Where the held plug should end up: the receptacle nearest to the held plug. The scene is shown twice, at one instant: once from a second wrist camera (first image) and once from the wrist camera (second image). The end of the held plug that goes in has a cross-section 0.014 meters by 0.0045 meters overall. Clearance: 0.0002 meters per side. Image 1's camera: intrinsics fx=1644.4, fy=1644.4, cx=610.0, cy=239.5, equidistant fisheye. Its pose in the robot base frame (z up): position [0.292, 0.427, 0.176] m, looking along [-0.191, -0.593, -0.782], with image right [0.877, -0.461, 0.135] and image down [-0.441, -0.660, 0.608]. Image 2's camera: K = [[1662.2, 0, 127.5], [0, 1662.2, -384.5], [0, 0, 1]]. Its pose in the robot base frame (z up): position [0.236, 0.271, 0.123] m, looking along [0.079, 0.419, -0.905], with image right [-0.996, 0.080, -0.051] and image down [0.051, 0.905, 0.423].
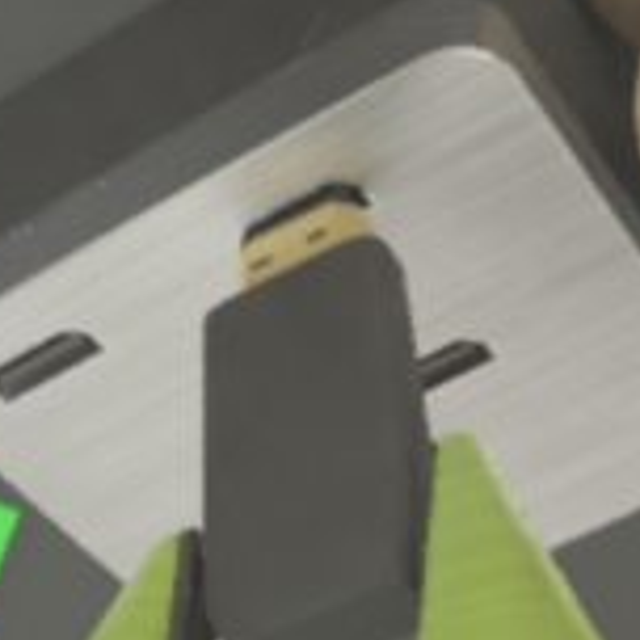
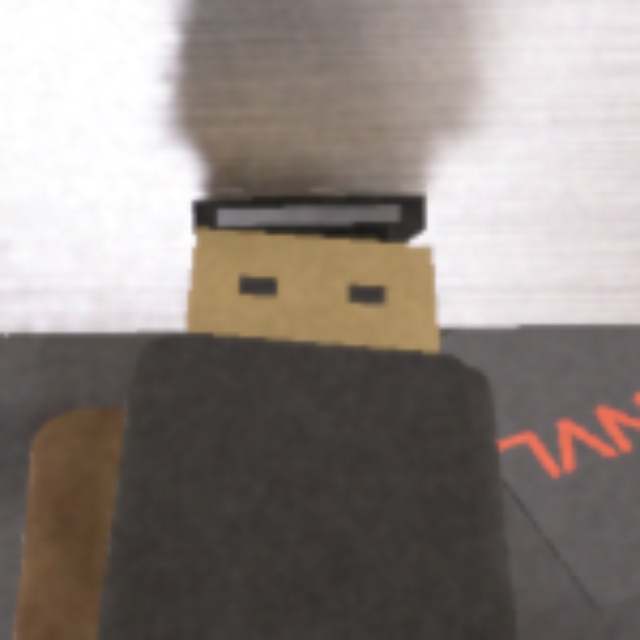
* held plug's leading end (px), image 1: (298, 239)
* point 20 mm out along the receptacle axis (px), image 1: (297, 357)
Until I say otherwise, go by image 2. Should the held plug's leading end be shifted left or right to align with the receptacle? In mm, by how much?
0 mm
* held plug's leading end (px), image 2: (311, 262)
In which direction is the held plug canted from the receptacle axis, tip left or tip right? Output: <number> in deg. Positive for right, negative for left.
3
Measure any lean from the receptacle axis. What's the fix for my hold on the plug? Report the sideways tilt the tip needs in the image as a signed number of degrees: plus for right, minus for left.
-3°
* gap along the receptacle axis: 3 mm
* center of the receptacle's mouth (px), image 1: (299, 221)
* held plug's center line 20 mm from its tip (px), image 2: (306, 576)
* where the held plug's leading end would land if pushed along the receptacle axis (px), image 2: (309, 225)
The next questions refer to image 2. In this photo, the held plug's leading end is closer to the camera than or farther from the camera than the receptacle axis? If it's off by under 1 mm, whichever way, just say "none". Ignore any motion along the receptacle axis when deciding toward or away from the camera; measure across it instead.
none
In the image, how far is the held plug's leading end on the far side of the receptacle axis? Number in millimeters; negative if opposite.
0
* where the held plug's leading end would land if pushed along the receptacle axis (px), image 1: (299, 221)
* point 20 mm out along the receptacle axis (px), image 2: (327, 524)
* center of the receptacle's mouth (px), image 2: (308, 225)
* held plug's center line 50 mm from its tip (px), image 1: (330, 636)
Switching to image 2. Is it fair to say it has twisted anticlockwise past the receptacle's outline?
No
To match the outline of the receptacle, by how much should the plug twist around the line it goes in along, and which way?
Anticlockwise, 4°.
